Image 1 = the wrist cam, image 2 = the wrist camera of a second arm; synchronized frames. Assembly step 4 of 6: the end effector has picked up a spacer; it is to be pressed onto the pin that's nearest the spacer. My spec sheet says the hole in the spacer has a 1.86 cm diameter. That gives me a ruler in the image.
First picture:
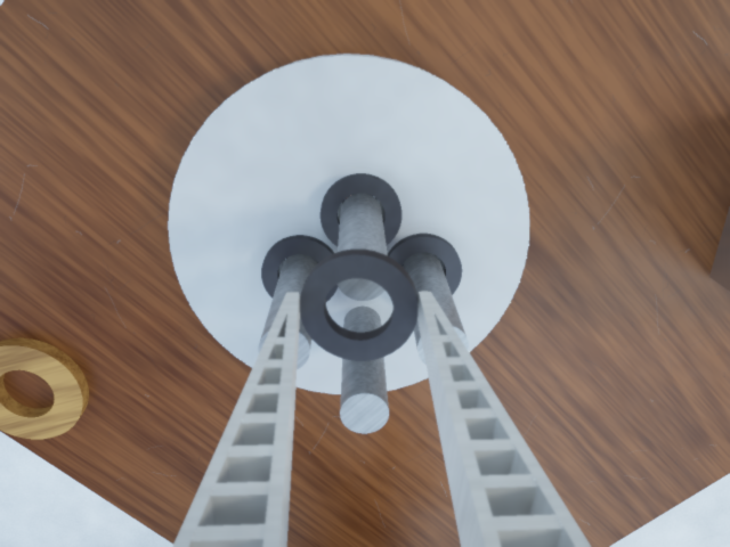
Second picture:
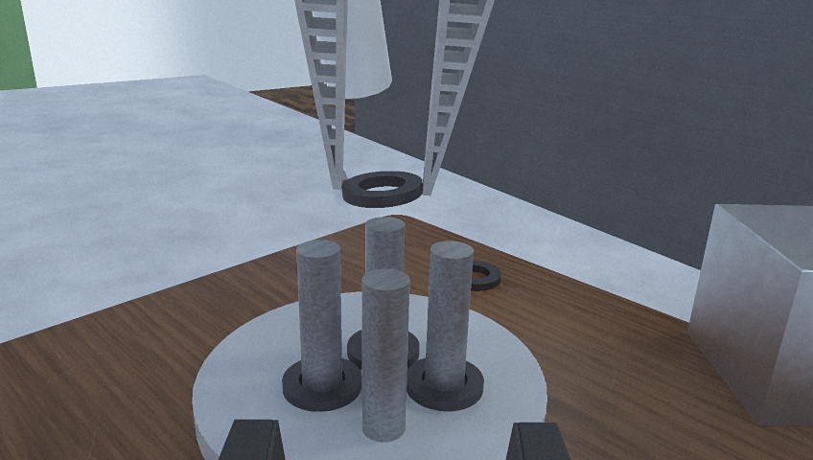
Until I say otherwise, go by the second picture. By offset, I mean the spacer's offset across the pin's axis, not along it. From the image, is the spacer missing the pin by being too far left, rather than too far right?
Yes
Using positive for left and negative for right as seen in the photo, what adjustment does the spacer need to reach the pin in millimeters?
-1.1 mm
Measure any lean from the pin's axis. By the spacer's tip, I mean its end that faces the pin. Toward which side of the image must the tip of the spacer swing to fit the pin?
Left
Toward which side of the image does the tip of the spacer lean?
Right
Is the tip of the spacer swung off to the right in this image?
Yes.
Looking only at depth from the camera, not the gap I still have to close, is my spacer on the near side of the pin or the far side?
It's on the near side.
